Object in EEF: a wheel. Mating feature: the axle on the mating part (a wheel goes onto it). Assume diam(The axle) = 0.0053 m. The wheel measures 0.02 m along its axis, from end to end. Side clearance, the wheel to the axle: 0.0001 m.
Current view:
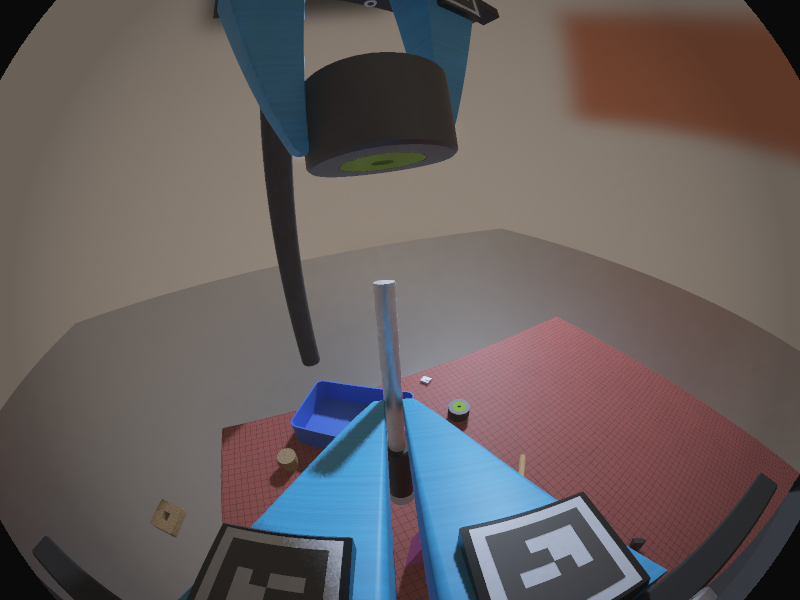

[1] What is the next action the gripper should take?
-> Swing the wheel's back end 4° right and 2° away from the camera, pivoting on its leading end. Shift the wheel 1 mm left and 2 mm toward the camera. Then slide it straight on.
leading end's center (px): [382, 162]
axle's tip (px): [384, 281]
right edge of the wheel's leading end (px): [456, 156]
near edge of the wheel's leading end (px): [383, 145]
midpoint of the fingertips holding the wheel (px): [379, 150]
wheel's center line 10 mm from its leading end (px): [377, 124]
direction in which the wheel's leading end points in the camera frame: [0.13, 0.94, 0.30]
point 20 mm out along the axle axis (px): [378, 197]
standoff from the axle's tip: 28 mm
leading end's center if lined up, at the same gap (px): [376, 161]
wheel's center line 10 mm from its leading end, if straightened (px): [380, 124]
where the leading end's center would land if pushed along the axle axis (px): [390, 280]
